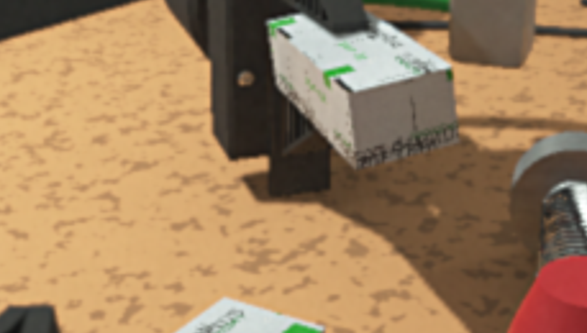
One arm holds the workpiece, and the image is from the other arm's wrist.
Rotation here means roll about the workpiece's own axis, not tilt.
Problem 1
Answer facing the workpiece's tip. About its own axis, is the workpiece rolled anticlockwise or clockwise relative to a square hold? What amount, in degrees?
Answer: 8° anticlockwise
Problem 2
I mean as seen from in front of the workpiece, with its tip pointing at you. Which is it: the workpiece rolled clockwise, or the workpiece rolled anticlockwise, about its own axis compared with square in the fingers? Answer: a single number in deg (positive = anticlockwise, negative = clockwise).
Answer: +8
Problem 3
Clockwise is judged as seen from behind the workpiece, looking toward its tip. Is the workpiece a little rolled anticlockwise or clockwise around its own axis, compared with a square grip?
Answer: clockwise
